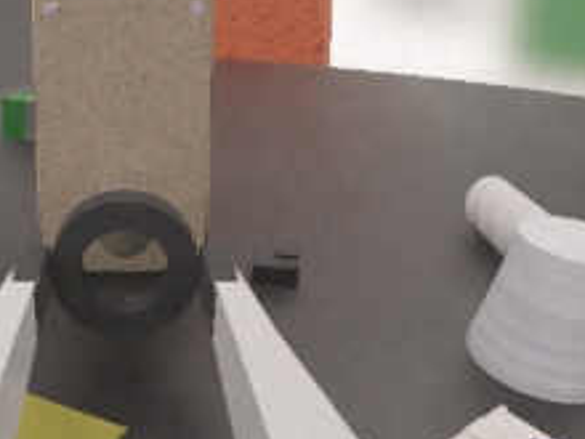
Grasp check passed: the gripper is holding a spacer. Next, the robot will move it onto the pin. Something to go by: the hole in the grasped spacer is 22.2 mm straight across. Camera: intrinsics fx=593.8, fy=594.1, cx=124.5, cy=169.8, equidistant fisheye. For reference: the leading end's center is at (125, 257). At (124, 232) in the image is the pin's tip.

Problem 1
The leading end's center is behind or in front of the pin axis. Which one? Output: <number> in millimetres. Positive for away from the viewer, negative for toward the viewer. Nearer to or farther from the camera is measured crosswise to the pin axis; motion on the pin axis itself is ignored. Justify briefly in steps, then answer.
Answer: Leading end at (125, 257), pin at (124, 232)
Gap along the axis ≈ 3.1 mm
Pushed straight on, it lands at (125, 252)
Its miss has a component of 20.0 px away from the viewer
Scale that way ≈ 3.52 px/mm
Offset = 20.0 / 3.52 = 5.7 mm
Final answer: 5.7
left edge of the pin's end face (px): (96, 231)
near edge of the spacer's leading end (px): (125, 188)
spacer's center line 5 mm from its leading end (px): (125, 265)
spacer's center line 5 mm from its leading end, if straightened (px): (125, 265)
